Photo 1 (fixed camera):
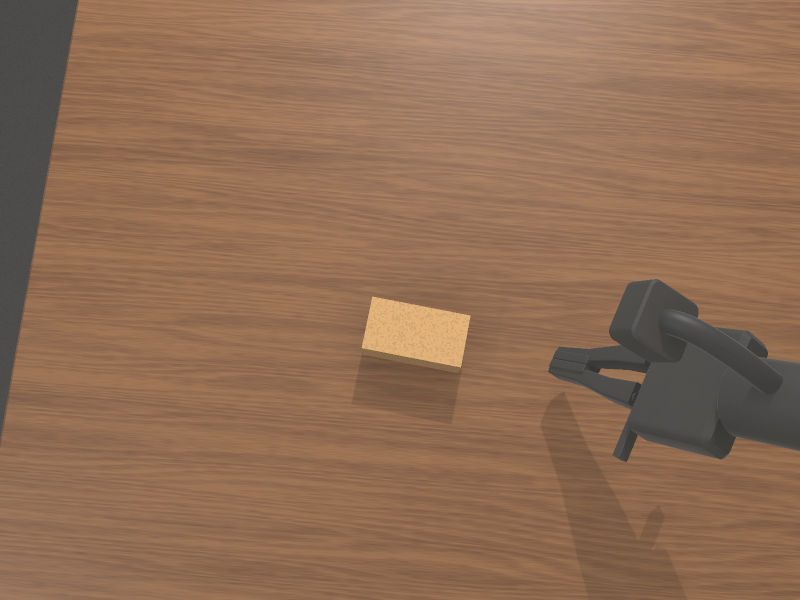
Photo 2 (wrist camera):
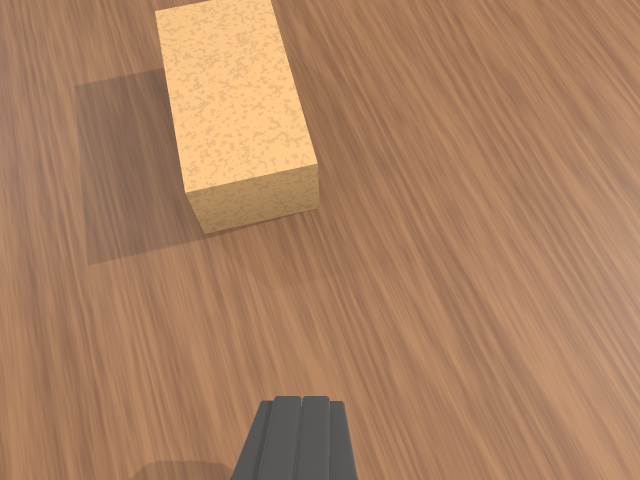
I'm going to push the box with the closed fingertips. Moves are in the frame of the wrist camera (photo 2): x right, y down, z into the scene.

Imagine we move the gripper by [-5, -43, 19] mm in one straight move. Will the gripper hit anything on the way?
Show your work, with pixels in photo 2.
Path of the gripper's tip: [302, 424] to [286, 244]
Height above the table: 22 mm to 23 mm
Nothing is in the way.
Answer: No.

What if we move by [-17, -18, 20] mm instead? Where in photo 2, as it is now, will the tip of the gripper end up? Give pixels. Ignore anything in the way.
[242, 336]

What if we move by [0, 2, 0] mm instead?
[302, 434]

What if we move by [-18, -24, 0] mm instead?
[227, 327]

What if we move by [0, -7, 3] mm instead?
[302, 392]
